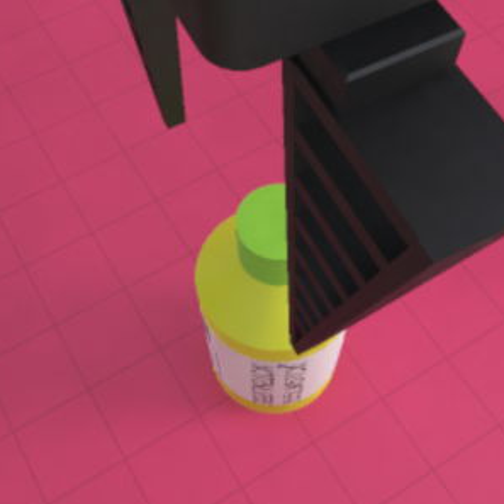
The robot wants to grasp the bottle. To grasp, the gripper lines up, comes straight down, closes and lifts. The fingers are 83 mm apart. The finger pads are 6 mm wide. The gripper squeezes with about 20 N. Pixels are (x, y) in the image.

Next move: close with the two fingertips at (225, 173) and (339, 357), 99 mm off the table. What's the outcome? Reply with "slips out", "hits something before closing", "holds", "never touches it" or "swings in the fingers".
holds
